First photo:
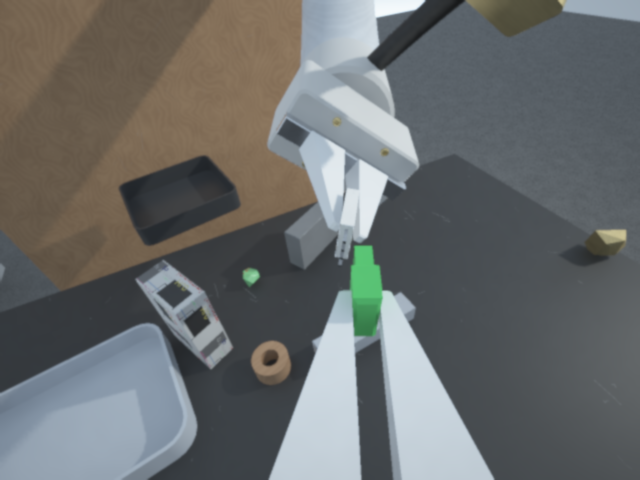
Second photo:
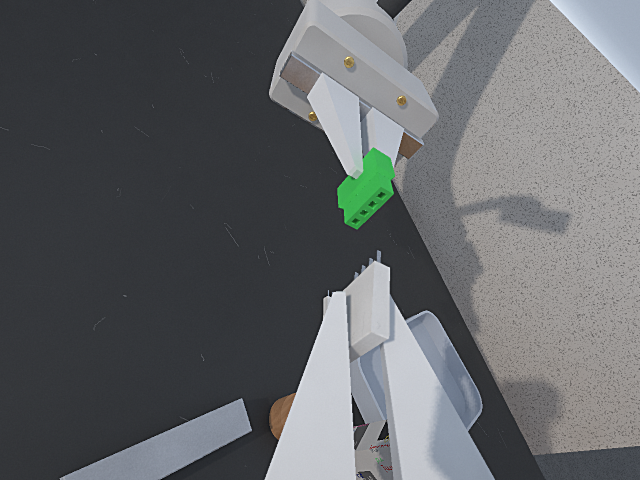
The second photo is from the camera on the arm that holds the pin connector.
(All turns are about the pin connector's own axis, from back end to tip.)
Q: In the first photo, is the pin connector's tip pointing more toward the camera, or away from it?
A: toward
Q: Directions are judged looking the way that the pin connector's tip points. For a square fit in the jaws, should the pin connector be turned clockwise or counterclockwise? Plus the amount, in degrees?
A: 29° counterclockwise
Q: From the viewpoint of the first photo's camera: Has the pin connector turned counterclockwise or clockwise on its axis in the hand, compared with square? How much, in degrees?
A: 29° counterclockwise
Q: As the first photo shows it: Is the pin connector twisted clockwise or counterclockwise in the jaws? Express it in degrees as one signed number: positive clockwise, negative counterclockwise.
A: -29
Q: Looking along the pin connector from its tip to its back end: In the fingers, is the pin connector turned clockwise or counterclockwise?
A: counterclockwise
